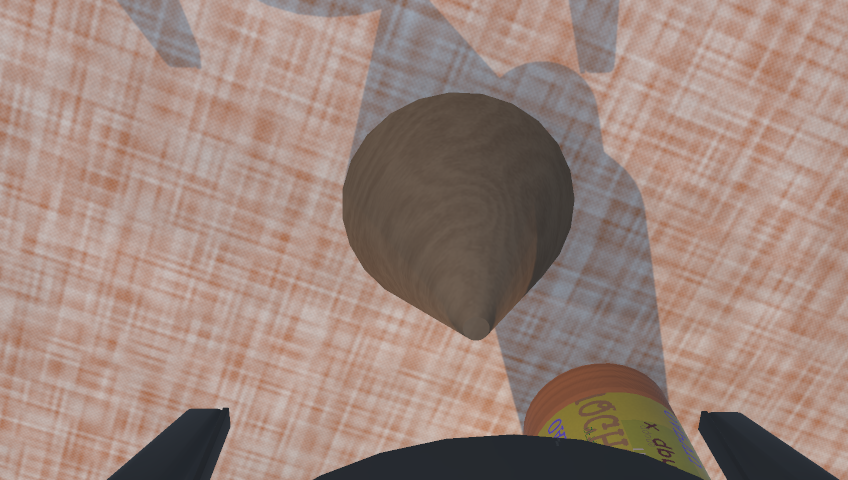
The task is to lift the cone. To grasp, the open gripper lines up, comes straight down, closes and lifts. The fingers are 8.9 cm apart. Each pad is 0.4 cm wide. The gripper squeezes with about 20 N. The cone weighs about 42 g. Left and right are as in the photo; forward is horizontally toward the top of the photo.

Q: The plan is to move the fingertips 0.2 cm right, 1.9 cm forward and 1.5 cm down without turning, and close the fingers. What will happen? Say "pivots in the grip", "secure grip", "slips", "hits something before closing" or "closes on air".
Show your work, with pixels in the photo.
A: Open fingertips: [247, 293] and [695, 297]
Their height above the table: 5.2 cm
Way in: clear.
The fingers overlap it by 1.4 cm from their tips.
Width at the pads: 1.5 cm
Once gripped, the pads press on it about 25° from head-on.
Weight: about 42 g
Center of mass: [461, 233], 0.0 cm horizontally from the middle of where it's gripped
The pads can hold that.
Answer: secure grip

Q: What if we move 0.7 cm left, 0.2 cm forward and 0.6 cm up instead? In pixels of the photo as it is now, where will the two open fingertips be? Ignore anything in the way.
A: [180, 427] and [672, 430]

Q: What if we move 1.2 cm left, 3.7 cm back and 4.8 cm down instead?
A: [241, 426] and [572, 428]

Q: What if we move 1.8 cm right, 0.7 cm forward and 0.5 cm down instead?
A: [324, 368] and [785, 372]
